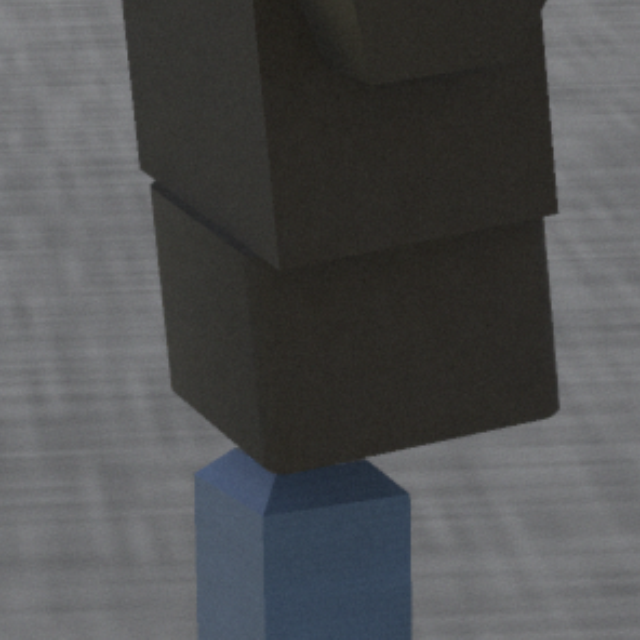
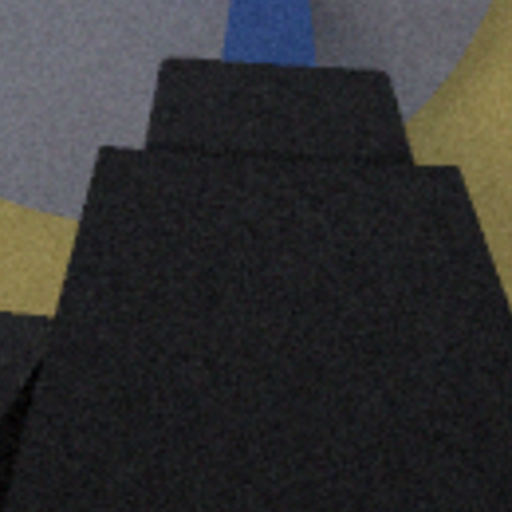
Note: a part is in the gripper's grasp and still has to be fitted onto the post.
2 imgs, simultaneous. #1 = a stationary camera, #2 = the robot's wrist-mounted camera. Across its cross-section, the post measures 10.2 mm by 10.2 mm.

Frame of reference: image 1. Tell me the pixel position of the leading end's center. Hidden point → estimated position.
(362, 402)
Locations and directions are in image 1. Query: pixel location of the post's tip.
(300, 454)
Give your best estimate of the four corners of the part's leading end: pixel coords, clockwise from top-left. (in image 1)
(165, 388), (444, 330), (568, 416), (272, 479)
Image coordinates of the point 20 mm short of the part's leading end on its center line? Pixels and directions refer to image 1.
(333, 98)
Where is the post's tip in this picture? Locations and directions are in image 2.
(267, 183)
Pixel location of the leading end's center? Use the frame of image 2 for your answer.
(267, 157)
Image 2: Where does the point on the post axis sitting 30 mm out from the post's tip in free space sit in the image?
(263, 397)
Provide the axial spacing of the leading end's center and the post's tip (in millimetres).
3 mm
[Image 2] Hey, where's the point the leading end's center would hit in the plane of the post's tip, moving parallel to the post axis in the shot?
(267, 143)
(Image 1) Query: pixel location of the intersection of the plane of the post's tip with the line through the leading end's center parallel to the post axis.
(362, 444)
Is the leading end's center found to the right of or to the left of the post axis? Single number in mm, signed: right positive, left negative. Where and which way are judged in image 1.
4
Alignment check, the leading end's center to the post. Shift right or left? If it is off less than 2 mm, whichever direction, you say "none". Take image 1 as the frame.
left
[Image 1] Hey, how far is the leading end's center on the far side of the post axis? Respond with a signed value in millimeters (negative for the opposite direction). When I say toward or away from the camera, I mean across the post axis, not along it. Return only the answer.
2
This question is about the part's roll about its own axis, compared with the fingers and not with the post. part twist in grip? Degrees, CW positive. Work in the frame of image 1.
+5°
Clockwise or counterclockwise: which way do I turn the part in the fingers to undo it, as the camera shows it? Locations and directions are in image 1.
counterclockwise
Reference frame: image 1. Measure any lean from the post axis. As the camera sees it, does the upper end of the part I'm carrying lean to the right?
No
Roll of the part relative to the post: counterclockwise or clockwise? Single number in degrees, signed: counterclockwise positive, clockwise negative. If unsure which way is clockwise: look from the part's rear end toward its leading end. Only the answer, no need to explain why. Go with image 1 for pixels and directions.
-5
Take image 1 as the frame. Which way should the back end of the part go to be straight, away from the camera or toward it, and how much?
Away from the camera, 4 degrees.
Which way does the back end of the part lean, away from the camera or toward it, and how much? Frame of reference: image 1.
Toward the camera, 4 degrees.
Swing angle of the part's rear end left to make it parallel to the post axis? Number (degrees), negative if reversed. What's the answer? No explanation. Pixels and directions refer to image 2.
1
